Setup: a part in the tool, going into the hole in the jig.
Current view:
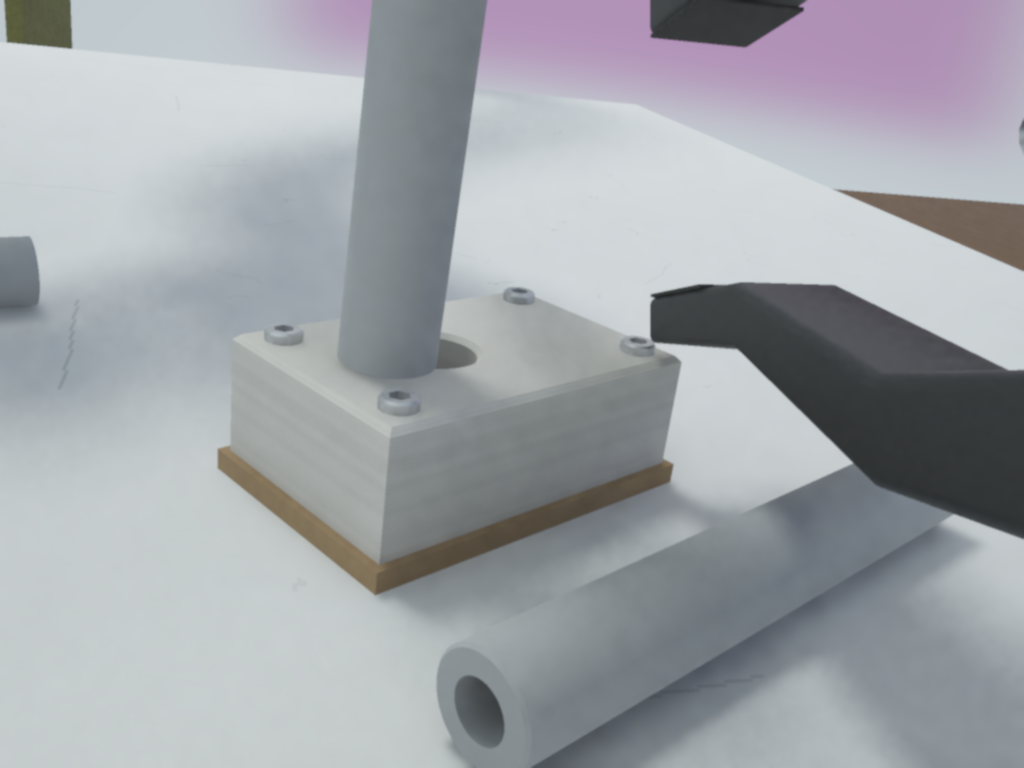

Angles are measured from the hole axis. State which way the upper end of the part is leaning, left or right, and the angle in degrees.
Right, 2 degrees
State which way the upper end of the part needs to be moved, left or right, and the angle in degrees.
Left, 2 degrees
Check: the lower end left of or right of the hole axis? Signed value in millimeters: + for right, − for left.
-6.2
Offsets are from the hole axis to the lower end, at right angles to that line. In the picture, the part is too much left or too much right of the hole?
Too much left
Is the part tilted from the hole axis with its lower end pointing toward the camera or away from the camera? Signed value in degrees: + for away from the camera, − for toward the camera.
1
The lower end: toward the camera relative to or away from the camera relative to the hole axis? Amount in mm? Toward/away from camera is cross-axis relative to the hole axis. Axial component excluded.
toward, 7.1 mm
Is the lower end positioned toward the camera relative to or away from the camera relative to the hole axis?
toward
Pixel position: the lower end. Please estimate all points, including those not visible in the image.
[387, 358]
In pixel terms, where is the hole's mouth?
[429, 348]
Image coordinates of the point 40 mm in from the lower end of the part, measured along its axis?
[420, 82]
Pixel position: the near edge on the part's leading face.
[384, 377]
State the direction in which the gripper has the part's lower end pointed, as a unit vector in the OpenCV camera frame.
[-0.16, 0.91, 0.38]
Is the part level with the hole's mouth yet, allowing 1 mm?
yes
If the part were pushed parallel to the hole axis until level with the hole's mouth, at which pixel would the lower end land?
[386, 361]
